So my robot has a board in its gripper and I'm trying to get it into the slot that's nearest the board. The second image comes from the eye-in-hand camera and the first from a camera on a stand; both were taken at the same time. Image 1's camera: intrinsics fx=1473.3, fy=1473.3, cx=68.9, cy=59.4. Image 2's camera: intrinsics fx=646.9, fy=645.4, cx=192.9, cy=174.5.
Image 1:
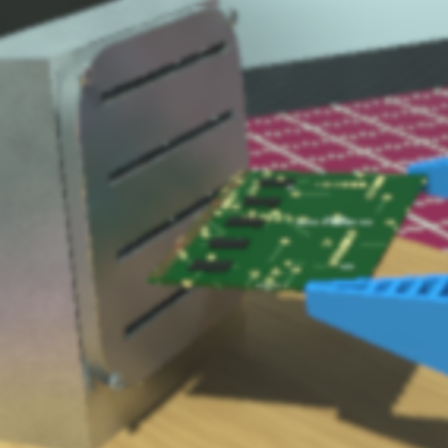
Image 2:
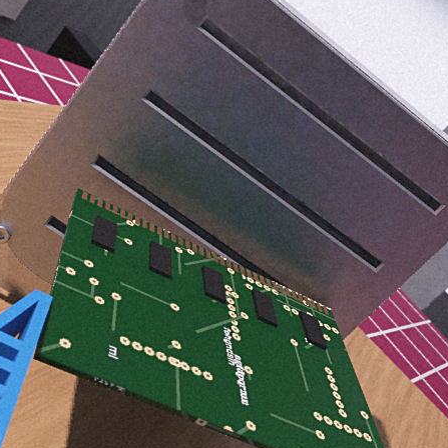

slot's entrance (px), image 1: (182, 216)
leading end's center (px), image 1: (196, 222)
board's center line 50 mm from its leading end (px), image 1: (370, 229)
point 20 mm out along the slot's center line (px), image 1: (247, 221)
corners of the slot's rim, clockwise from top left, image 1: (119, 251), (237, 178), (237, 186), (120, 260)
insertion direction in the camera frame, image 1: [-0.85, 0.00, 0.53]
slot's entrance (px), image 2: (216, 244)
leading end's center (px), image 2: (210, 253)
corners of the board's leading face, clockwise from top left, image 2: (84, 190), (325, 306), (322, 310), (81, 195)
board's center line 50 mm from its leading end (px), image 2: (229, 402)
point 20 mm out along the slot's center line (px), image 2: (216, 286)
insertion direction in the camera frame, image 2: [0.02, -0.39, 0.92]
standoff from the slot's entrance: 4.6 mm
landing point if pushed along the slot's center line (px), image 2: (210, 245)
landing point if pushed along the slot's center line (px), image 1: (181, 221)

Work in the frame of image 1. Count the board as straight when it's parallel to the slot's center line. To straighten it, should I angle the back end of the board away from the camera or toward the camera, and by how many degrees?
Toward the camera, 5 degrees

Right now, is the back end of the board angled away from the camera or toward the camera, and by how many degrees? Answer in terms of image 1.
Away from the camera, 5 degrees

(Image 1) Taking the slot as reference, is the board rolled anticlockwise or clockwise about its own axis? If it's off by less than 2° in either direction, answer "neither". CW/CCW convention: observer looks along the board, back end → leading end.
anticlockwise

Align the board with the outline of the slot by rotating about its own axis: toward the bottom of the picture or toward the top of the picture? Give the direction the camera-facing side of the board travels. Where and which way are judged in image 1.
up

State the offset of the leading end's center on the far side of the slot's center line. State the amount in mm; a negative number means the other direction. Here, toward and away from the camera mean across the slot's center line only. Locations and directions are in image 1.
-0.6

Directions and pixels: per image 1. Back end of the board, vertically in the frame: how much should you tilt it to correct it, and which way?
2°, down

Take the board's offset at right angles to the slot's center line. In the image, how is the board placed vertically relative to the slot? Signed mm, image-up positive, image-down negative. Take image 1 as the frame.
-1.4 mm
